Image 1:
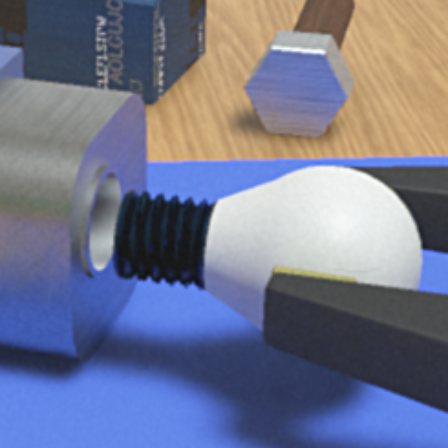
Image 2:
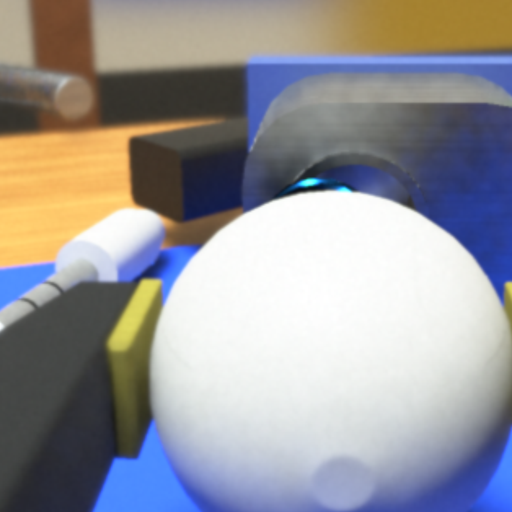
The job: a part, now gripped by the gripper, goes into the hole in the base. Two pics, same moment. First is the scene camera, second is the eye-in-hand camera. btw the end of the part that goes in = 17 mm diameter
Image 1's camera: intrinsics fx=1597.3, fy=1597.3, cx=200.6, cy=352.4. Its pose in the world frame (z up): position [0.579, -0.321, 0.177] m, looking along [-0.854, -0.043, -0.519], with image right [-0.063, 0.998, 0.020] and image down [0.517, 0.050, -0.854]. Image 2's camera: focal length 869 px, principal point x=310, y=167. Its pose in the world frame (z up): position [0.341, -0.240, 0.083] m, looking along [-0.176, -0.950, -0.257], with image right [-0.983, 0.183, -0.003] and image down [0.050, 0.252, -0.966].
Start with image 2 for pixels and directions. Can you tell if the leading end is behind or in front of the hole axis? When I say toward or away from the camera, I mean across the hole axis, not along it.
In front

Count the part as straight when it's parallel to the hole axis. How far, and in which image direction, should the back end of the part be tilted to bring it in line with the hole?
3° to the left

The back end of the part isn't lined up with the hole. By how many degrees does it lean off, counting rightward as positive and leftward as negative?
+3°

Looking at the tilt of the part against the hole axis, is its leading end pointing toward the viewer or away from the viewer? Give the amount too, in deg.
1° toward
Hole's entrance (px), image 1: x=105, y=221
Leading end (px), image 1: x=123, y=233
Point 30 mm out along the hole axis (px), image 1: x=262, y=244
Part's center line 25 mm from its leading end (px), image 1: x=257, y=252
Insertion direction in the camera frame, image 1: [-0.96, -0.16, 0.22]
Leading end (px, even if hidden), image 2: x=319, y=234
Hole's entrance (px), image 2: x=354, y=226
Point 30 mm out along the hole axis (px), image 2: x=360, y=316
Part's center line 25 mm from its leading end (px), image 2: x=327, y=314
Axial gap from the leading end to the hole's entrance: 0.51 cm
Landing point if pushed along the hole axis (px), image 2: x=320, y=222
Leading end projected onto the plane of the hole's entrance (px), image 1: x=97, y=229

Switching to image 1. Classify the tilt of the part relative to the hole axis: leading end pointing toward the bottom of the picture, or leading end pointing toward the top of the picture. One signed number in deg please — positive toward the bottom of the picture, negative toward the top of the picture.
+1

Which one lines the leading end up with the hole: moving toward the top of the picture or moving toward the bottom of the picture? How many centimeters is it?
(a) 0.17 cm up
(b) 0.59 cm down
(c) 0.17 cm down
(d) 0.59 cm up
a

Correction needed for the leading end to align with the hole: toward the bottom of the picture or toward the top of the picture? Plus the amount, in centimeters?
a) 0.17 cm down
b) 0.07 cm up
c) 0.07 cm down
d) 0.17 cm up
d
